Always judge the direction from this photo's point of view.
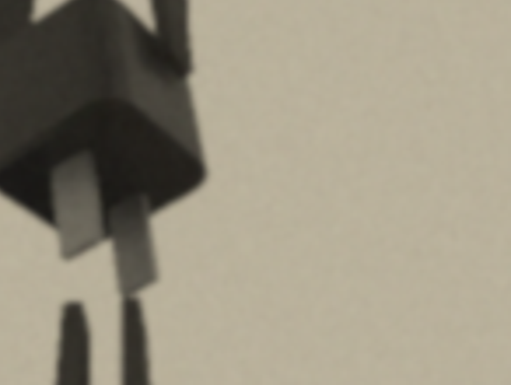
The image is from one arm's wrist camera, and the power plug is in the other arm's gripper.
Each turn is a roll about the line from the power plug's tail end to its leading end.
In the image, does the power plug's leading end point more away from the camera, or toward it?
Toward

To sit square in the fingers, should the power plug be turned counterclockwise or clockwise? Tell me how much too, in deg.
Clockwise, 8 degrees
